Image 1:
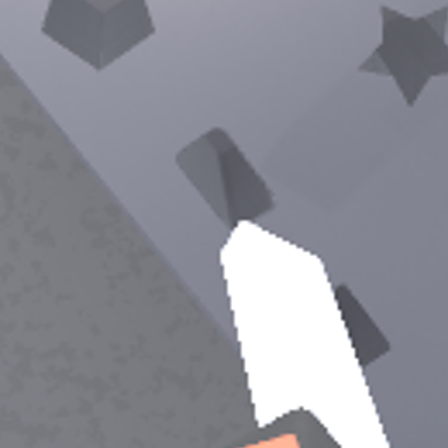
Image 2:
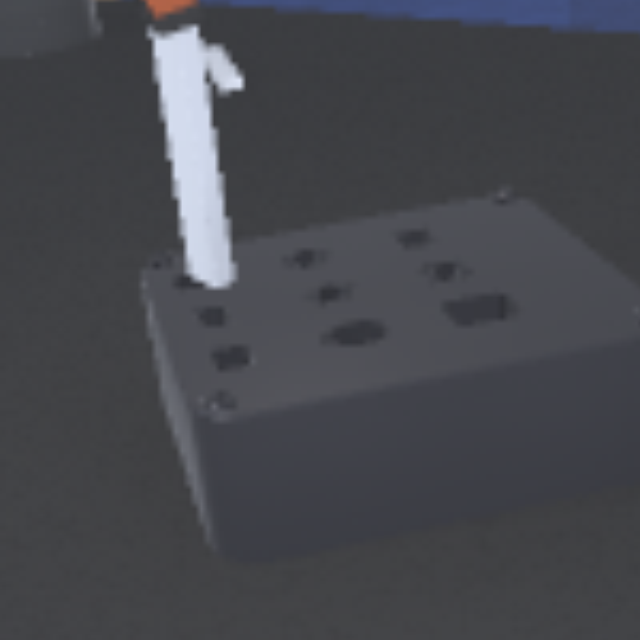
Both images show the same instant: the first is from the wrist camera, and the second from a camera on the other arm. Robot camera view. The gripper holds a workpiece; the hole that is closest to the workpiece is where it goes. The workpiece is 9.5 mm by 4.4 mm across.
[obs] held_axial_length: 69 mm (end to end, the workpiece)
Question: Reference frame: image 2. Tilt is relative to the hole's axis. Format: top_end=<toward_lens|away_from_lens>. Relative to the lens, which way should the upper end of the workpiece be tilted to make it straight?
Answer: top_end=away_from_lens
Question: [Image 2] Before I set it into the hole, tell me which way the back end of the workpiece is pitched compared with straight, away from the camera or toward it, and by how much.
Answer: Toward the camera by 3°
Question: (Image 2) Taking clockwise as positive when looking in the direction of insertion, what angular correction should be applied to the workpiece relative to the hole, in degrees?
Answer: 24°
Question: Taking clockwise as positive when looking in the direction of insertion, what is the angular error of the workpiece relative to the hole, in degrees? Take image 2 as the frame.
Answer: -24°
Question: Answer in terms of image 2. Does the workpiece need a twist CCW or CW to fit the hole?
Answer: It needs a 24° twist CW.
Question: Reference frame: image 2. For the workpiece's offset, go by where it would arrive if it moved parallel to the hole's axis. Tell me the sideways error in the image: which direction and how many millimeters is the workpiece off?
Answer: Right, 0.9 mm
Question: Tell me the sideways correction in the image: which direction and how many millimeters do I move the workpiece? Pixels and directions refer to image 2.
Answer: Left, 0.9 mm
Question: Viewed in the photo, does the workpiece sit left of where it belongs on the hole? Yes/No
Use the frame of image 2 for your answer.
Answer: No
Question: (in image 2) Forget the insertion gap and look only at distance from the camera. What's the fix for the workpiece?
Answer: Move it away from the camera.
